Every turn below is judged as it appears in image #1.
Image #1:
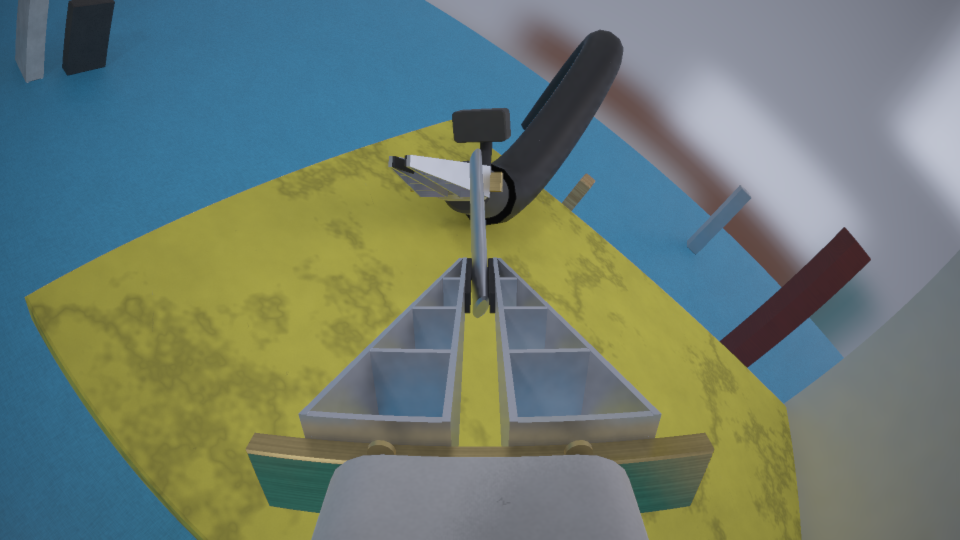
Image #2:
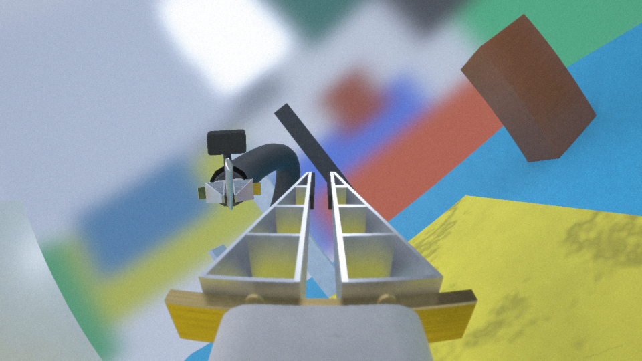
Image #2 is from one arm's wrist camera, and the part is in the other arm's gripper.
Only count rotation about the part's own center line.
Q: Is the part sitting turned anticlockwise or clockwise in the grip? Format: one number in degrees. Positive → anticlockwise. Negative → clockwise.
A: -14
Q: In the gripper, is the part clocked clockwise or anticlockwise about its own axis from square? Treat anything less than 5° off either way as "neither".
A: Clockwise
